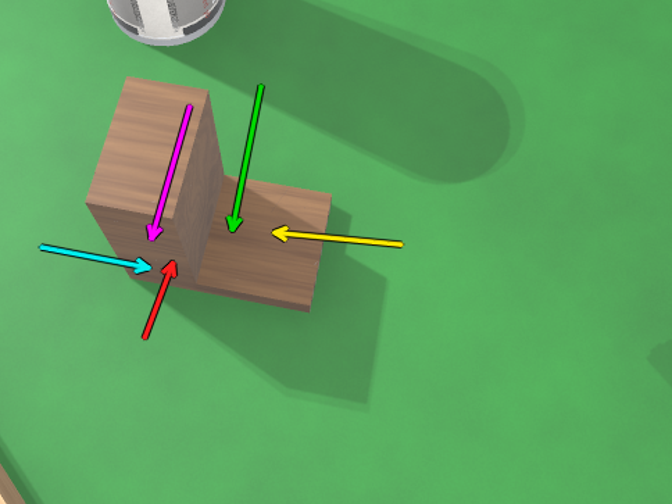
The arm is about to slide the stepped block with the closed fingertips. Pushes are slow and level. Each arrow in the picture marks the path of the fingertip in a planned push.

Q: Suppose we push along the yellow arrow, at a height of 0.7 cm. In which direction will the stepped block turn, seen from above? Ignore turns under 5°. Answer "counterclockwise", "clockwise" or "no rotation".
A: no rotation
